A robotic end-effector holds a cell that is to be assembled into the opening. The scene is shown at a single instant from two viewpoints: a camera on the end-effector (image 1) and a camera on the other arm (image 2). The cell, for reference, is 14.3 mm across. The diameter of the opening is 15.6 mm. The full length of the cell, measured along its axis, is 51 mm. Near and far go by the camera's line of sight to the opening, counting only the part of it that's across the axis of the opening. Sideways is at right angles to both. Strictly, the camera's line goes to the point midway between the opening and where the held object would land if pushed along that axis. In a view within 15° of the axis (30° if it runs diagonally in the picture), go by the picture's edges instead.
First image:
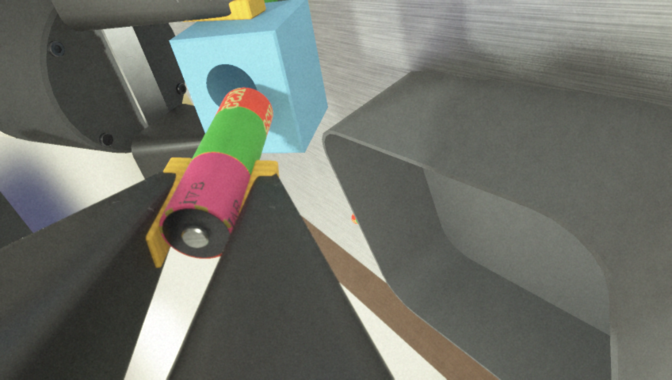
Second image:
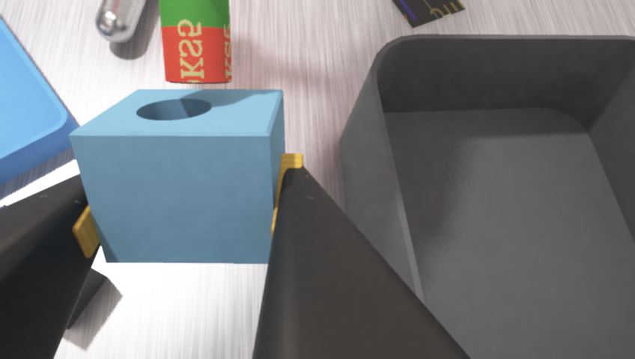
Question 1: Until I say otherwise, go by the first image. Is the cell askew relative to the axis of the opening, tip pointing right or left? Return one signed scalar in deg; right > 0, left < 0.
-7
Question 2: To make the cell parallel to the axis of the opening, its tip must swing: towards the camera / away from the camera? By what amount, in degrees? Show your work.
Tip at (247, 110)
50 mm back along its center line: (196, 234)
If it were straight, that would be at (149, 233)
The difference has a component of 22.3 px towards the camera
At about 3.14 px/mm, that's 22.3 / 3.14 = 7.1 mm
Its rear end leans asin(7.1 / 50) = 8° that way, so its tip points away from the camera
So: 8° towards
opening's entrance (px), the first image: (231, 90)
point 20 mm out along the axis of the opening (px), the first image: (199, 125)
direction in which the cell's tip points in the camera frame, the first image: [0.04, -0.61, 0.79]
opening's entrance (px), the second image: (175, 108)
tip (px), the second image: (199, 82)
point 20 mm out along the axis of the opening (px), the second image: (158, 8)
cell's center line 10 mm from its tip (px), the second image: (196, 34)
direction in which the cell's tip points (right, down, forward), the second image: [-0.02, 0.96, 0.27]
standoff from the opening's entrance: 4.4 mm
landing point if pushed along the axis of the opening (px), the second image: (202, 101)
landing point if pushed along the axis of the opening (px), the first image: (253, 103)
